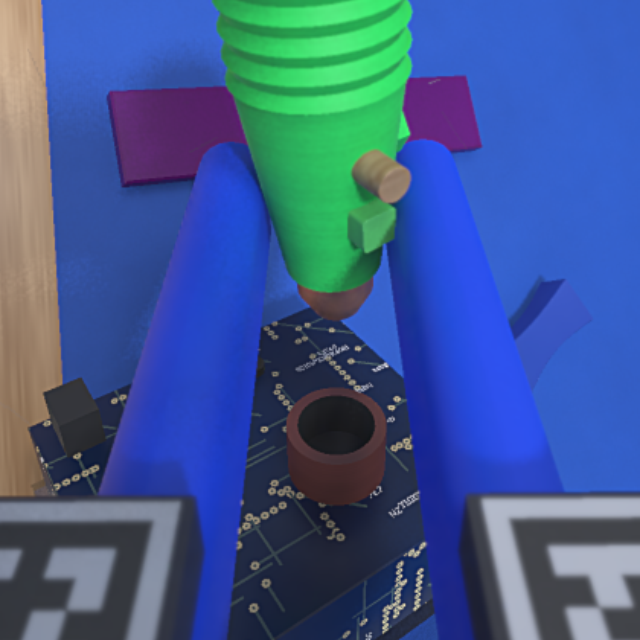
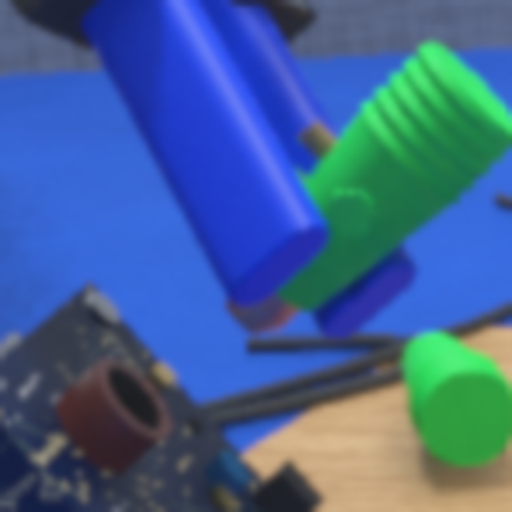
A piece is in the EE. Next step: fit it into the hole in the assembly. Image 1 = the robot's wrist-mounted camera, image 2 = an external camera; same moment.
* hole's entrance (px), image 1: (336, 423)
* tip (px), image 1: (336, 303)
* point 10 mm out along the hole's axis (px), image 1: (336, 380)
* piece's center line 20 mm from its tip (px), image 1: (328, 200)
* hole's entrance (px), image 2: (134, 397)
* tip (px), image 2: (241, 318)
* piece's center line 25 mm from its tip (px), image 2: (346, 216)
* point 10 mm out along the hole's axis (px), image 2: (176, 361)
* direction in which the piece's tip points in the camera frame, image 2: [-0.71, 0.70, 0.12]
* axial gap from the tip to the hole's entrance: 24.4 mm
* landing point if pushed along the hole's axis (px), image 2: (138, 407)
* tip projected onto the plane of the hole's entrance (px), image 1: (337, 414)

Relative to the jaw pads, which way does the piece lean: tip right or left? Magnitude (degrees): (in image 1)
3° right

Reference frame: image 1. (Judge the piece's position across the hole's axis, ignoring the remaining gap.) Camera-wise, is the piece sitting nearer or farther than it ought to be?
farther

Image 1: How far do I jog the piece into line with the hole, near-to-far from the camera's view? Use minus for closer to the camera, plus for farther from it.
-2.2 mm

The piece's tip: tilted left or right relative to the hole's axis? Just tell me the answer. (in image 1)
right

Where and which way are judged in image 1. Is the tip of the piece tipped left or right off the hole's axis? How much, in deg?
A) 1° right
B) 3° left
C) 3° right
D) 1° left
C

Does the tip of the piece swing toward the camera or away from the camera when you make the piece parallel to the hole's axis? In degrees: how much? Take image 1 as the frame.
6° toward

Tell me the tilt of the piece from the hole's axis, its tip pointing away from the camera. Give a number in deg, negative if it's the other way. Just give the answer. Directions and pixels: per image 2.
-6

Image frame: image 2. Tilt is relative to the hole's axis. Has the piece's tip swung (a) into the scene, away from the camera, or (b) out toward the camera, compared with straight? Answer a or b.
b
